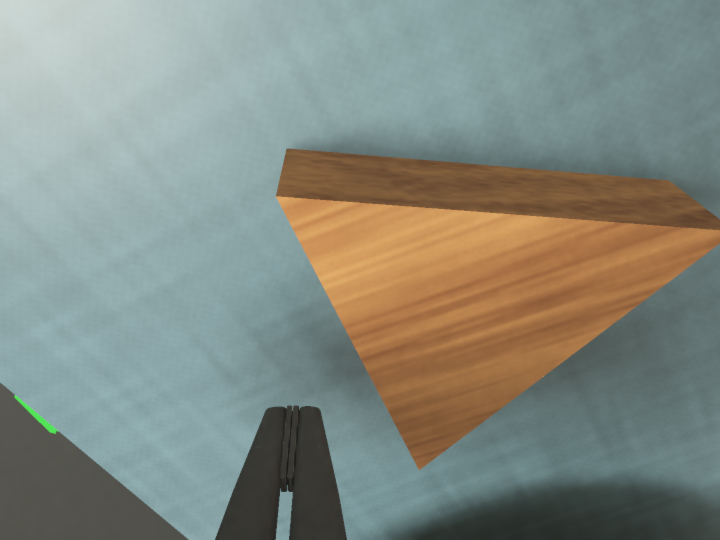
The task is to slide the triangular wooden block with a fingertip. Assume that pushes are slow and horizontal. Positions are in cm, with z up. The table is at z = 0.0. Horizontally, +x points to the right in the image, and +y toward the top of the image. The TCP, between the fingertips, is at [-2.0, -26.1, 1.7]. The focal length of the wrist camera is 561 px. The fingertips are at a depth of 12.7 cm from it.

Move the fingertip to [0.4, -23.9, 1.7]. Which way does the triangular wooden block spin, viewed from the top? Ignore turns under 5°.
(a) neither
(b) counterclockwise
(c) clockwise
a
